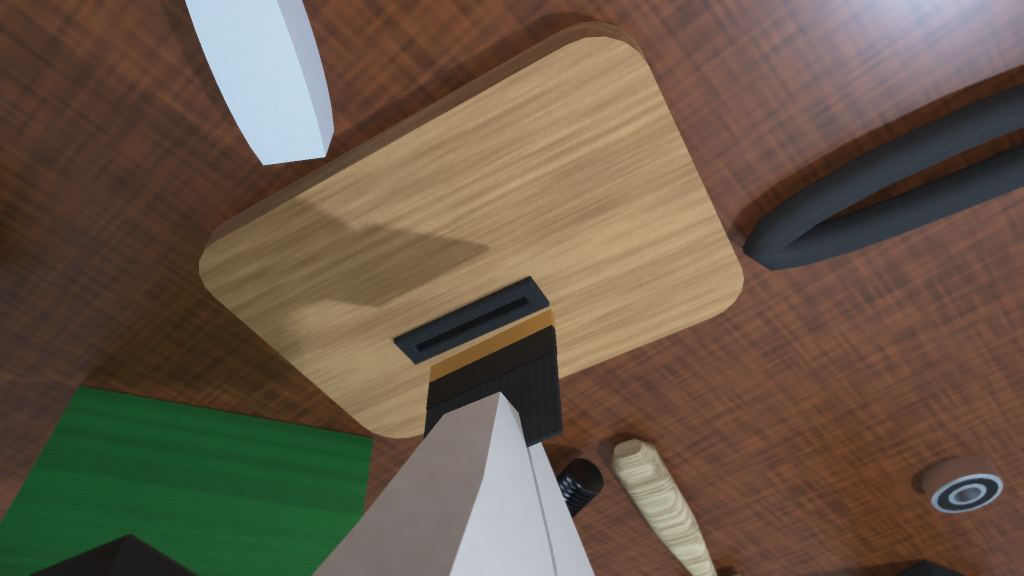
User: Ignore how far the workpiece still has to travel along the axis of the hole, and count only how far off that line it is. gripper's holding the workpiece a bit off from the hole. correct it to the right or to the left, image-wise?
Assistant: to the left

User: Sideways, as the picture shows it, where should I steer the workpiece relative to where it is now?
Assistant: Further left

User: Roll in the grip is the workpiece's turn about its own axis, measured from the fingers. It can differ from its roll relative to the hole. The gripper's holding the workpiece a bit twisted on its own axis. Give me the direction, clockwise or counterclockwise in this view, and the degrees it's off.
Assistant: Counterclockwise, 3°

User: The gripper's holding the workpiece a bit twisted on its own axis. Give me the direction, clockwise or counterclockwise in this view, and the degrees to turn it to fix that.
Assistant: Clockwise, 3°

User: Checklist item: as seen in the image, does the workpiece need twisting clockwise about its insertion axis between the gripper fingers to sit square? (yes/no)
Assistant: Yes

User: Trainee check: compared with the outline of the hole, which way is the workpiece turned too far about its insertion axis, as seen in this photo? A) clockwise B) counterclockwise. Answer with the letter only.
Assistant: B

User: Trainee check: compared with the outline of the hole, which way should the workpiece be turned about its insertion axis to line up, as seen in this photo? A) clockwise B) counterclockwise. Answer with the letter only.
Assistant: A

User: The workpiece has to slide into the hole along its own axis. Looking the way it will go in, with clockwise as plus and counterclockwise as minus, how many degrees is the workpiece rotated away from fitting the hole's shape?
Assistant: -3°

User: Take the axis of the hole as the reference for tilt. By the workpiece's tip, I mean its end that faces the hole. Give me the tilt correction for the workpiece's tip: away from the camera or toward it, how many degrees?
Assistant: Toward the camera, 2°

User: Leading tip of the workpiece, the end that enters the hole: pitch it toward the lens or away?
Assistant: Toward the lens

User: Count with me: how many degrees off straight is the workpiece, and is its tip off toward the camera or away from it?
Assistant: 2 degrees, away from the camera.

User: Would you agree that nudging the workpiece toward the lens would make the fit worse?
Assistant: Yes
